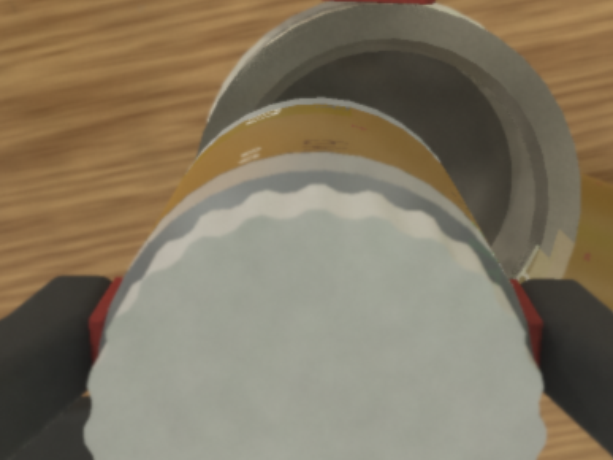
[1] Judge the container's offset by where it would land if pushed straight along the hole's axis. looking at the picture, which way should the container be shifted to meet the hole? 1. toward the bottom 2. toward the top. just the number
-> 2

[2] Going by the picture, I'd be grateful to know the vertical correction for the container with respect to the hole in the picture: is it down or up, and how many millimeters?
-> Up, 6.0 mm

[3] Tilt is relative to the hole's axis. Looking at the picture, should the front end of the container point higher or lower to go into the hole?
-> lower

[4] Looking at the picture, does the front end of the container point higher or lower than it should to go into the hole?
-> higher

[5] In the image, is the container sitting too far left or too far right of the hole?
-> Left

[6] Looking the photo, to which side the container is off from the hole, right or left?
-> Left

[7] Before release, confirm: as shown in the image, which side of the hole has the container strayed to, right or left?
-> Left
